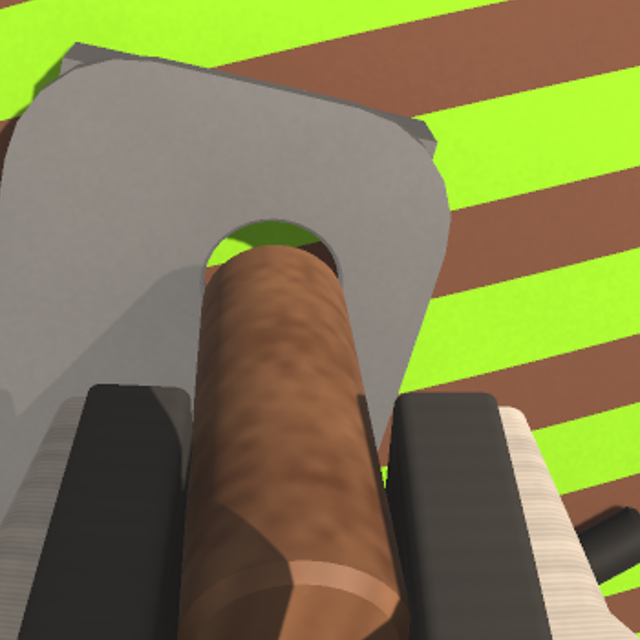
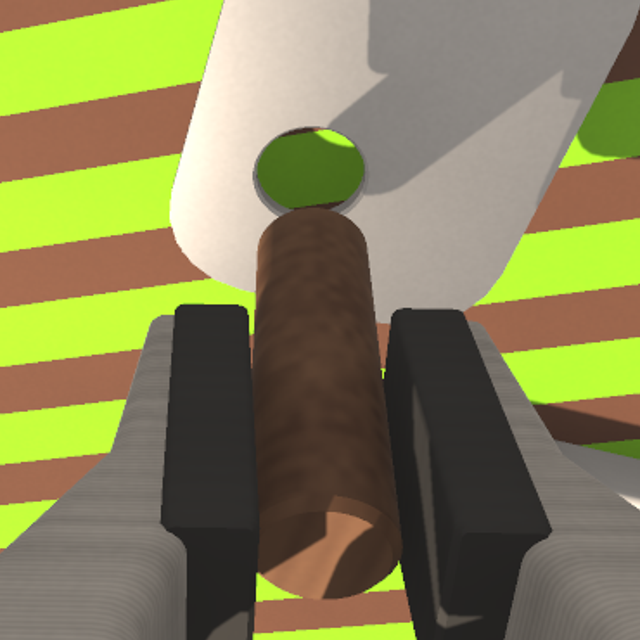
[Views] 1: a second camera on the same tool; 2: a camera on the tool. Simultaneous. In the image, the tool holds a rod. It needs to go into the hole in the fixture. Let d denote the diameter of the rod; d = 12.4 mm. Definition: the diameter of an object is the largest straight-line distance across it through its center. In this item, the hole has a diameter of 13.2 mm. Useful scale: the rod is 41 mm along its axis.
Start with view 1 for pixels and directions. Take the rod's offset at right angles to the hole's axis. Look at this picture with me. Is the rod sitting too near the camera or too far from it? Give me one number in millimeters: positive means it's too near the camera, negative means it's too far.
+3.0 mm
